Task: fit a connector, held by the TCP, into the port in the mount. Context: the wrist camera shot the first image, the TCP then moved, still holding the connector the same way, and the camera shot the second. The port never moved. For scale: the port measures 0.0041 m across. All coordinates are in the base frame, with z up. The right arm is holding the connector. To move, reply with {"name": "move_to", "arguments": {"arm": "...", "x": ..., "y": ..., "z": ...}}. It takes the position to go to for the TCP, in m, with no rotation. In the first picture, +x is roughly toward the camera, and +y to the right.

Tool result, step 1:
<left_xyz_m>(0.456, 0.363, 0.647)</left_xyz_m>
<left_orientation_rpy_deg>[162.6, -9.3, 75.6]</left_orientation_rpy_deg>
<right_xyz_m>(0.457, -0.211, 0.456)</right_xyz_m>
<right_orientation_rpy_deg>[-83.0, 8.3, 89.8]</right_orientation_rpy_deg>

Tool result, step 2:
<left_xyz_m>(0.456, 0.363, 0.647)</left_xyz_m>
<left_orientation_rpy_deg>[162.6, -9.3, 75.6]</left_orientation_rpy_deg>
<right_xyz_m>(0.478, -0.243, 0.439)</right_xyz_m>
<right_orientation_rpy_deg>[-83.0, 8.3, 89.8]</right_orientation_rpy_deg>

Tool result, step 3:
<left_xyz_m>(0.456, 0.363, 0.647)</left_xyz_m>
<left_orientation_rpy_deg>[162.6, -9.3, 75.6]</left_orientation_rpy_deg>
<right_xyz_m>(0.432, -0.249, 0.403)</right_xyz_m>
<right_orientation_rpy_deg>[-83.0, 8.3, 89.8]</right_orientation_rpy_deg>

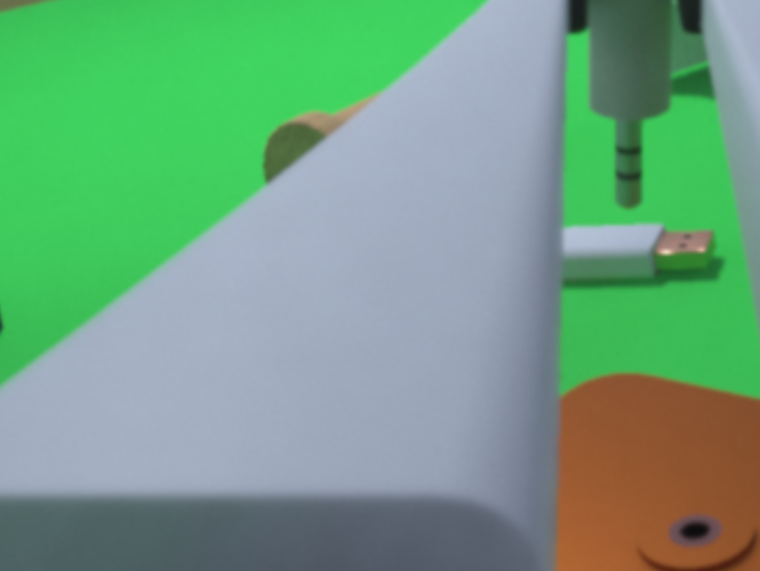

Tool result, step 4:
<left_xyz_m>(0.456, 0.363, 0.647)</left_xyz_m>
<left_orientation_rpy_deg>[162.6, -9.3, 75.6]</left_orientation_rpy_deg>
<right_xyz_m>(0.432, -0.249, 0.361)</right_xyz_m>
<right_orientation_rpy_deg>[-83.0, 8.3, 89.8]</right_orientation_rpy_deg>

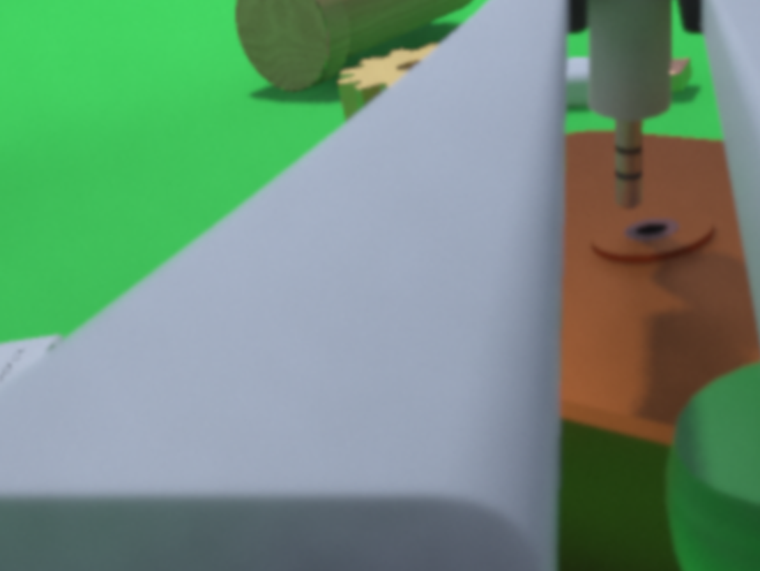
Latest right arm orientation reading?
[-83.0, 8.3, 89.8]
